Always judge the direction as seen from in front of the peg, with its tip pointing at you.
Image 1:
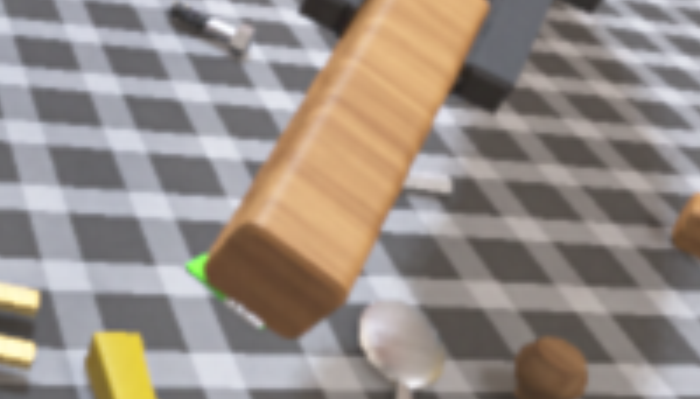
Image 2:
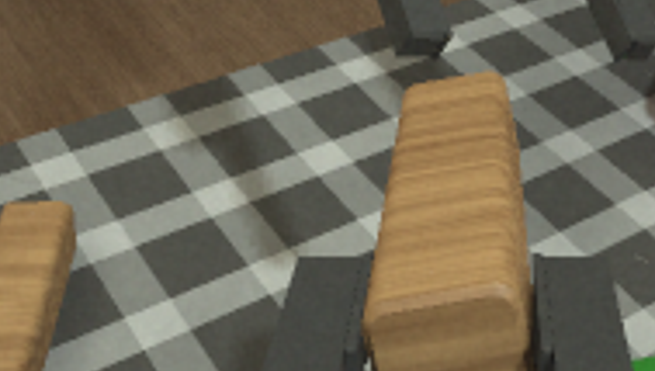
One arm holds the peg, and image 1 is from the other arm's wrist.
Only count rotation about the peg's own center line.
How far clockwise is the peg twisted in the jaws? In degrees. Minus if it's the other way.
11

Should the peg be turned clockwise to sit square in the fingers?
no
